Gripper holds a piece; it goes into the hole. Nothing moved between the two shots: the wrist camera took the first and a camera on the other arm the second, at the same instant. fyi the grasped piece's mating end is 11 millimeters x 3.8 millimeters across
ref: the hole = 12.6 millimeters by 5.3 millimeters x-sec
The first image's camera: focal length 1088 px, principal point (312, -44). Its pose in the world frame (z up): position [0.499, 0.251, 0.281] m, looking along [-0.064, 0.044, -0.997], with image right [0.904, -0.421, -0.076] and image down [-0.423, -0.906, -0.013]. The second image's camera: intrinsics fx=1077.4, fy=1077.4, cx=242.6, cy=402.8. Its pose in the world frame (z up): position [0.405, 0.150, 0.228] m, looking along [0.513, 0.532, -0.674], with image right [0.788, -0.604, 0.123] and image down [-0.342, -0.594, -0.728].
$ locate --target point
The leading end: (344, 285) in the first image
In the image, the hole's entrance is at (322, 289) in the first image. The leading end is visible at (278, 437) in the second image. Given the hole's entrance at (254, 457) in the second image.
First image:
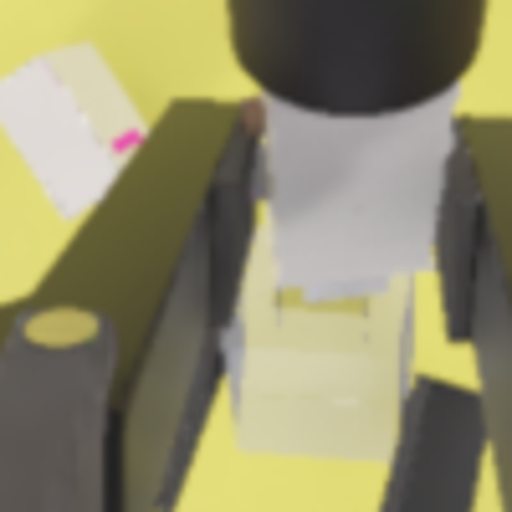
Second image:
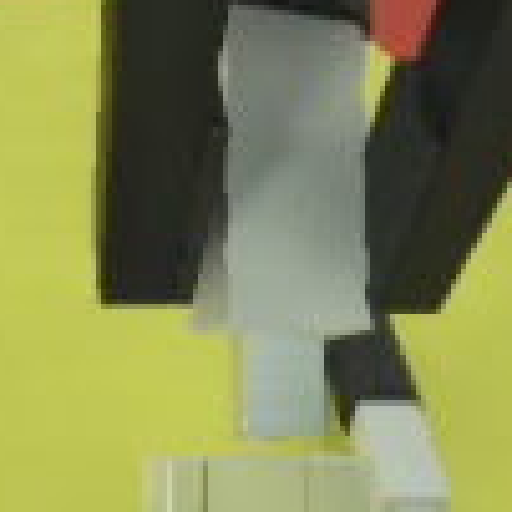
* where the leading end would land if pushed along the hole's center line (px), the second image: (278, 457)
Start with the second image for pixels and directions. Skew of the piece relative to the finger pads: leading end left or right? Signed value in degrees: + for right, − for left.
0
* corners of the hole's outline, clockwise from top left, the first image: (277, 268), (369, 274), (368, 310), (274, 304)
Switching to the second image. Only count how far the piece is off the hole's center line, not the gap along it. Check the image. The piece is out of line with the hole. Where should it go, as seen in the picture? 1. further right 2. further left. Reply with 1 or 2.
2
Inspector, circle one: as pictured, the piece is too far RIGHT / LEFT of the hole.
Right
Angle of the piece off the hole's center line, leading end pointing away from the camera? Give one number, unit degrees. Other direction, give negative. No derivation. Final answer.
-2
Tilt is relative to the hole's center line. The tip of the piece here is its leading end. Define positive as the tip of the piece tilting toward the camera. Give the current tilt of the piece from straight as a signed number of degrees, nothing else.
2
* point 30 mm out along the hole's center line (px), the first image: (325, 165)
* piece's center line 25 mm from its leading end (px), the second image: (275, 236)
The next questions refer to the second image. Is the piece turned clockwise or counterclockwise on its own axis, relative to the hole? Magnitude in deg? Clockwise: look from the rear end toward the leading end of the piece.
11° counterclockwise
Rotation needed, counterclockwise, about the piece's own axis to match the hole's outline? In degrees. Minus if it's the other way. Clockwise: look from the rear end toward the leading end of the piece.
-11
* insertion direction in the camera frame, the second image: [0.00, 1.00, -0.01]
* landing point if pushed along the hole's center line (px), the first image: (344, 294)
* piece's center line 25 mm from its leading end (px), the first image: (349, 176)
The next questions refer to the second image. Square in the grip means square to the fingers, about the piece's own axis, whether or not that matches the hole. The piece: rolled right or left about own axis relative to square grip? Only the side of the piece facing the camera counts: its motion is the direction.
right
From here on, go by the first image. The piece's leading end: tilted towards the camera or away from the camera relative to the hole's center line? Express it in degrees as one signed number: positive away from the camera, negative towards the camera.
-2
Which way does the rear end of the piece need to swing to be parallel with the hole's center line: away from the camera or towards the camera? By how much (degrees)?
2° towards
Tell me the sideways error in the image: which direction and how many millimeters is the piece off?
Right, 3.0 mm
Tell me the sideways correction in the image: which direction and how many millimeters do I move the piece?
Left, 3.0 mm
